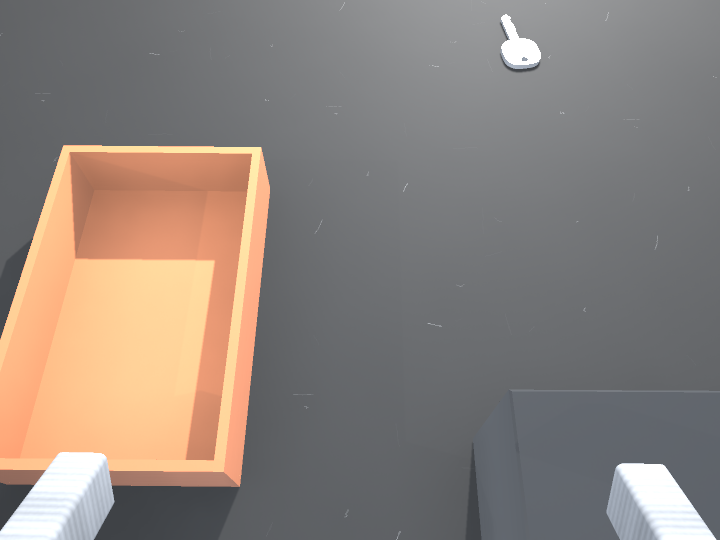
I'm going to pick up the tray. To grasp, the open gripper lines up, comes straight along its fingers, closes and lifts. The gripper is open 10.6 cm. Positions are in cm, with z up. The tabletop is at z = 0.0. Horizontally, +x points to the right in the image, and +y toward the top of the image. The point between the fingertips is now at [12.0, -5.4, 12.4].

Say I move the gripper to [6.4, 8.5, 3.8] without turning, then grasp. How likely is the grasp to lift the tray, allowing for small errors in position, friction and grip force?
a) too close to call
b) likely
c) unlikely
a

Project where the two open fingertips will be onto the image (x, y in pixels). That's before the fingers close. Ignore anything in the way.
[118, 191] and [351, 195]
